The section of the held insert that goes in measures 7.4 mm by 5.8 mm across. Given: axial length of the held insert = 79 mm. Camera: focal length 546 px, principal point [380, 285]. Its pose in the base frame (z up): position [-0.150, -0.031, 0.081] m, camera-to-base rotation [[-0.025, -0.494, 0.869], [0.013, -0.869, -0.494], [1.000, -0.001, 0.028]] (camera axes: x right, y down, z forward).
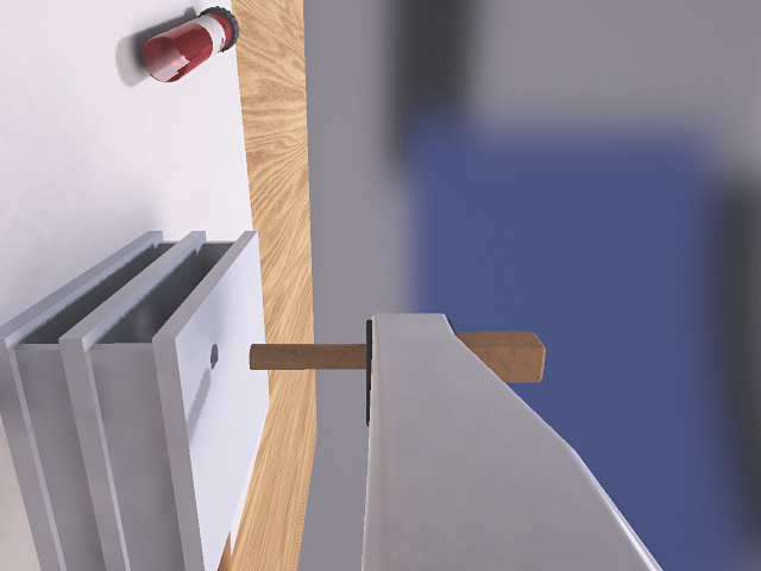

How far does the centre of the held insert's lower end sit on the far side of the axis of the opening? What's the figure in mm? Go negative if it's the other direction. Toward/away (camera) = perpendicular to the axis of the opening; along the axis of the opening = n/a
0.9
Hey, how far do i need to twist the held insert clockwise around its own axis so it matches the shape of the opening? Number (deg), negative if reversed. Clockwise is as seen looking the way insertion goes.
0
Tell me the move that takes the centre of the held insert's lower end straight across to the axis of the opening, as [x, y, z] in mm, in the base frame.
[-0.7, 0.5, 0.0]
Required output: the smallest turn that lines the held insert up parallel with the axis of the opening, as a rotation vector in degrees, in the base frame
[0, 0, 0]
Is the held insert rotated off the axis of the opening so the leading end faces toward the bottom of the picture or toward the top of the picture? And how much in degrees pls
0 degrees
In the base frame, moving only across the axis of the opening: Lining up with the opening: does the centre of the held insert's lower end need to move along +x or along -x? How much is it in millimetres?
0.7 mm -x
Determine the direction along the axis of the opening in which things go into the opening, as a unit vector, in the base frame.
[0.00, 0.00, -1.00]
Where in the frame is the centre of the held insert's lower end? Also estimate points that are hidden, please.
[251, 357]
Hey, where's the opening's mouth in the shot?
[214, 357]
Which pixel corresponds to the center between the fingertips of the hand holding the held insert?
[407, 350]
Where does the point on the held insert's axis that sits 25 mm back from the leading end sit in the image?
[344, 357]
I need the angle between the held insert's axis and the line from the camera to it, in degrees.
78
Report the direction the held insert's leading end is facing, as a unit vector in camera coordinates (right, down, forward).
[-1.00, 0.00, -0.03]
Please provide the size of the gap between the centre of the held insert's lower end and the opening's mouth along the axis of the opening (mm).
9.8
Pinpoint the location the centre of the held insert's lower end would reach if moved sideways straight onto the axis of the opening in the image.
[251, 357]
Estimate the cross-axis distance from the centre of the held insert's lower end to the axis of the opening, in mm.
0.9
